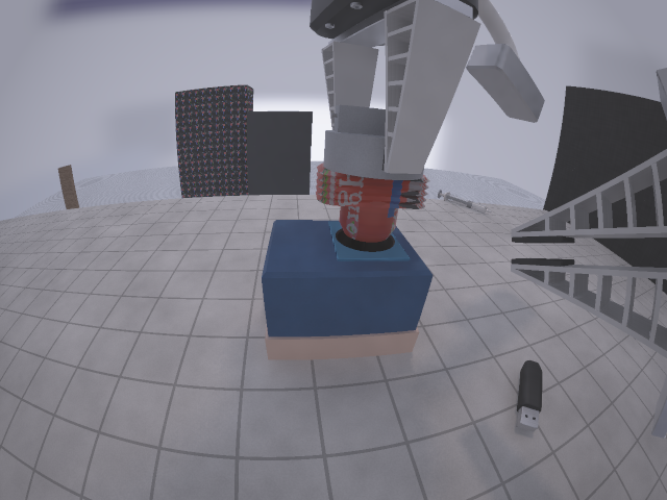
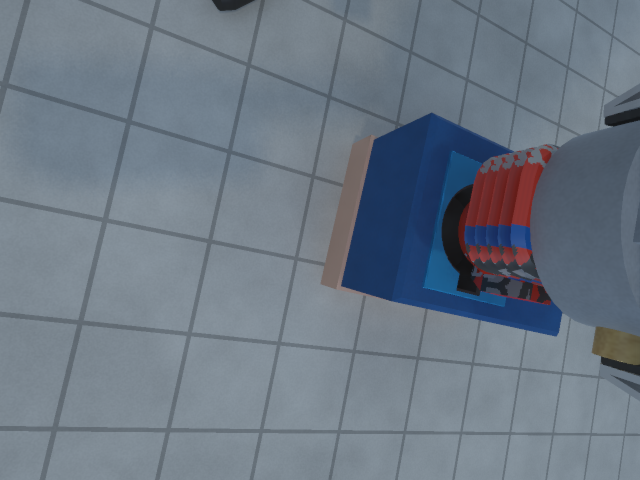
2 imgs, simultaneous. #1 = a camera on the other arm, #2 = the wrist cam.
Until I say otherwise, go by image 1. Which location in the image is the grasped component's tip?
(366, 232)
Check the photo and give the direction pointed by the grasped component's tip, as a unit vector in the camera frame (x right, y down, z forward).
[-0.06, 0.88, 0.47]
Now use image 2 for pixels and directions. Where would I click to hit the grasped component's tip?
(487, 231)
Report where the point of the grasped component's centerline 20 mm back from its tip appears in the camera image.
(542, 231)
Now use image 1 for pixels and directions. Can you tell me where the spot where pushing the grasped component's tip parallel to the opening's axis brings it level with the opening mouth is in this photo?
(365, 237)
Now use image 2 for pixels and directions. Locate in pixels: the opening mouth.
(480, 231)
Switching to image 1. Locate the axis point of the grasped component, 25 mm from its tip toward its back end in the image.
(371, 189)
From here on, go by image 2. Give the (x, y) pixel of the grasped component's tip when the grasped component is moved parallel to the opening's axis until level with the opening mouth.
(479, 231)
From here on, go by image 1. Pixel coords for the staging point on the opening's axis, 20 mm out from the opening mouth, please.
(369, 204)
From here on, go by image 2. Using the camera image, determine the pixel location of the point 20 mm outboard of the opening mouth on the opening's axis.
(532, 231)
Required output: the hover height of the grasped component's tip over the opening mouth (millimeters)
3.4
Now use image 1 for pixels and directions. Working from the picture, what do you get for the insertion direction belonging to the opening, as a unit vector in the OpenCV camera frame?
[-0.06, 0.88, 0.47]
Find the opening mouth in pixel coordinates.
(365, 237)
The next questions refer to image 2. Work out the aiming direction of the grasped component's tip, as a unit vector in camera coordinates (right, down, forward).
[-0.38, -0.01, 0.93]
